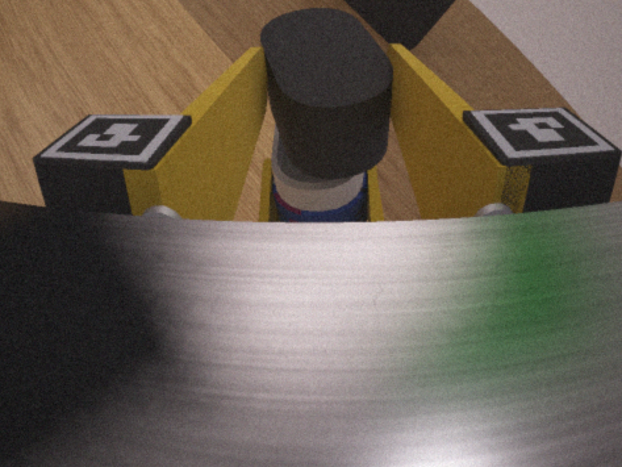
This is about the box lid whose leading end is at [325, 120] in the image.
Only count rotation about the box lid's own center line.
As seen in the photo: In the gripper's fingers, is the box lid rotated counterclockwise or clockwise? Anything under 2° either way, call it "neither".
Counterclockwise
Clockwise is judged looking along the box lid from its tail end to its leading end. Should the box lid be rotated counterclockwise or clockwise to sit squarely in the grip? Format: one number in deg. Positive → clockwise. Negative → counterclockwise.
18
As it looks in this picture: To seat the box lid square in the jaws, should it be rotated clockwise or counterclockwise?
Clockwise
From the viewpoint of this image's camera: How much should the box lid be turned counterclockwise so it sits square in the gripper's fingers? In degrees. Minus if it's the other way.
-18
